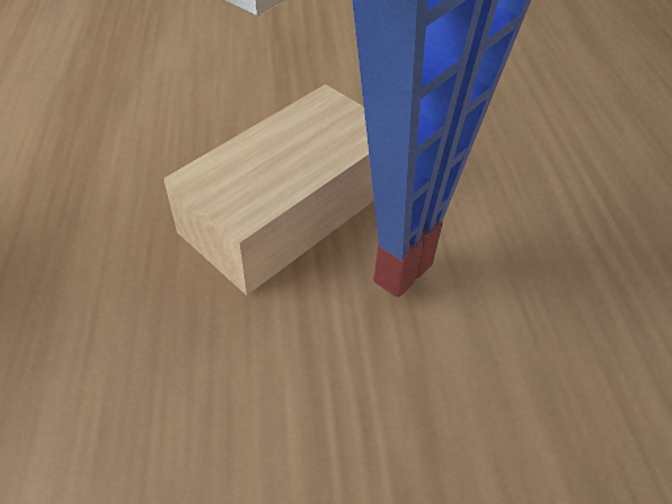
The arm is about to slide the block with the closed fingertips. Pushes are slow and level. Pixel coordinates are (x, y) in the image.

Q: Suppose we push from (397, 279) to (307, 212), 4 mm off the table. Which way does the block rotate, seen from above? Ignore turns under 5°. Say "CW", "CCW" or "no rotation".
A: no rotation
